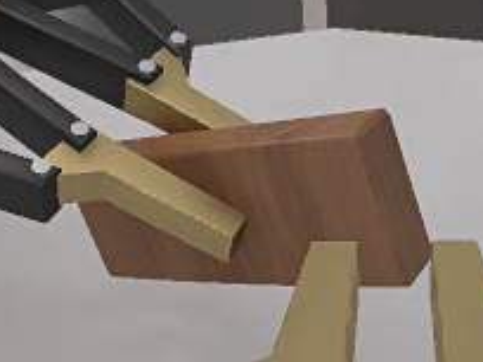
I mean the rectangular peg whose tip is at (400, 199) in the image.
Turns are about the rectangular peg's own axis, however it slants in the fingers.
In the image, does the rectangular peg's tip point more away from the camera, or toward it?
Toward
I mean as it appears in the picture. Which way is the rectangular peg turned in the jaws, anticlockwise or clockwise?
Clockwise
